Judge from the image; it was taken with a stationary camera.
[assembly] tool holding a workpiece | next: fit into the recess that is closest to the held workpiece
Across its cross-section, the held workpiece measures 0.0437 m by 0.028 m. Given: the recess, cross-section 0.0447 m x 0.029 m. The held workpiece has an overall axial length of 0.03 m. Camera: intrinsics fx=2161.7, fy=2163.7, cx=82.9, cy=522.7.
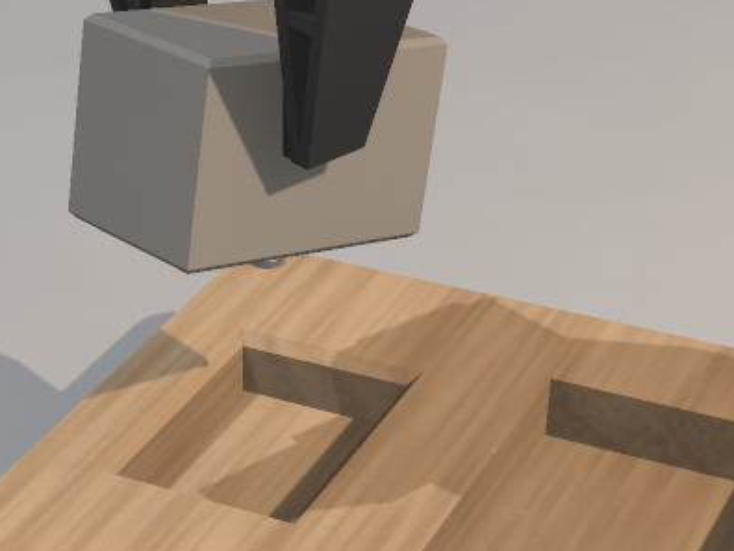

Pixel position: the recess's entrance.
(264, 418)
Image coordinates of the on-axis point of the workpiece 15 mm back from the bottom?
(255, 127)
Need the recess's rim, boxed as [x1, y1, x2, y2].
[112, 335, 407, 513]
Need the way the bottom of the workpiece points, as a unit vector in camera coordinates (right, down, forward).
[-0.08, 0.90, 0.43]
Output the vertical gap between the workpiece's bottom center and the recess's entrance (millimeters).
32.7
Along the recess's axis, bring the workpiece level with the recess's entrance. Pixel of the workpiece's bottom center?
(241, 418)
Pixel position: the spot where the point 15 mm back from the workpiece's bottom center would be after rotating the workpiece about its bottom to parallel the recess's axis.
(245, 132)
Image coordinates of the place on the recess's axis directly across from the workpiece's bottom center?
(267, 227)
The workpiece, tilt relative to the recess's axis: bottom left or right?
left
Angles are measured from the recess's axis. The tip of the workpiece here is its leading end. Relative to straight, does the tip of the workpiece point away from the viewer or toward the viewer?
toward
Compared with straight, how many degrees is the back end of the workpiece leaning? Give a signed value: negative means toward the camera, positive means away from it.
+8.7°
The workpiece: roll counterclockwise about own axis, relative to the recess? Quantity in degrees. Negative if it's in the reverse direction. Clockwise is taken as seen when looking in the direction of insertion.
-24.8
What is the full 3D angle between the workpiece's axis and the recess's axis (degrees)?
10.5
